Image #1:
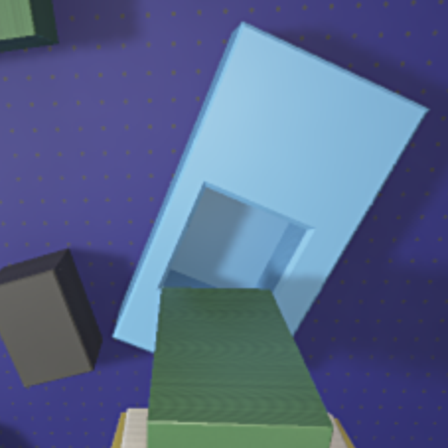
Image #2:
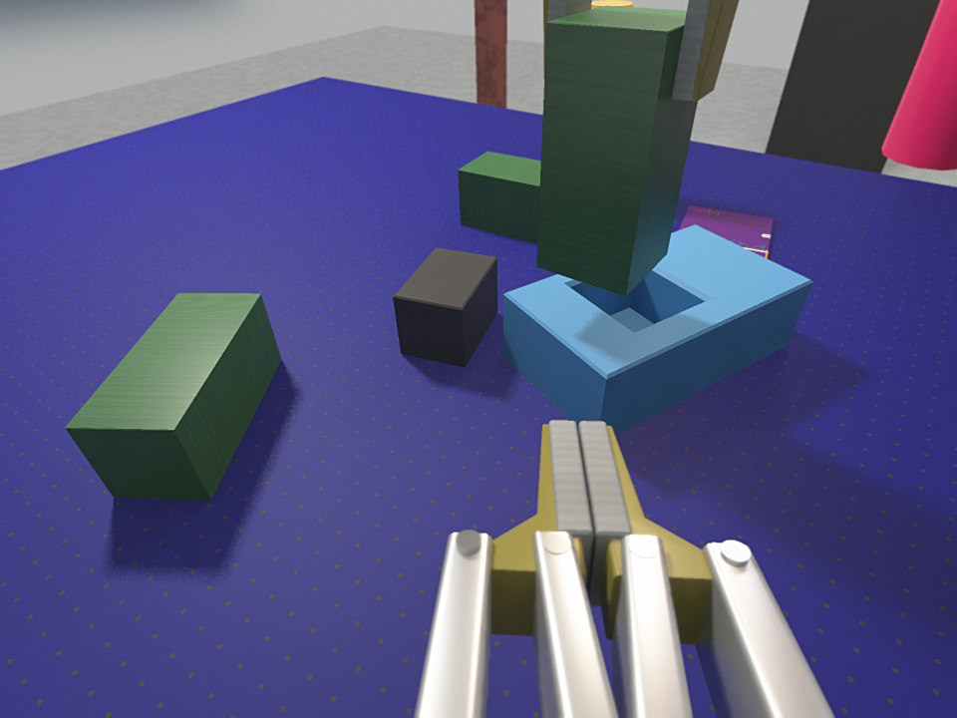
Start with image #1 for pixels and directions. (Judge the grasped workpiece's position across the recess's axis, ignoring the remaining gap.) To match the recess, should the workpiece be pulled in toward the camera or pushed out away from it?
Pulled in
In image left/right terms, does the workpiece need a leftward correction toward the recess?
No
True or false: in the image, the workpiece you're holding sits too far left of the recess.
True
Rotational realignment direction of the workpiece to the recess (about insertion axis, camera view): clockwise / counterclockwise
clockwise
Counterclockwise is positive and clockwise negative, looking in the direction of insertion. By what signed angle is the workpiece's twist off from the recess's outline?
+22°
